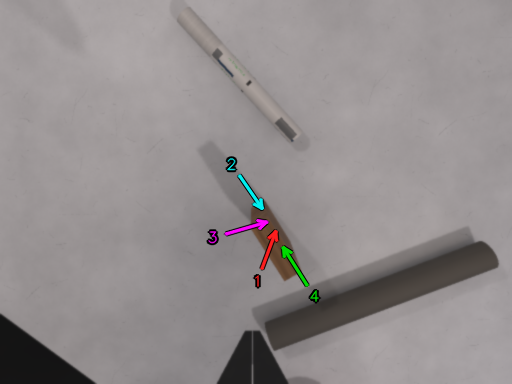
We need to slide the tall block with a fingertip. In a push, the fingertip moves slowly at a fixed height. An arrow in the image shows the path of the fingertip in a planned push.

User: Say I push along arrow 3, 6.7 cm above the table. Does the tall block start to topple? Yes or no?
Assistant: Yes
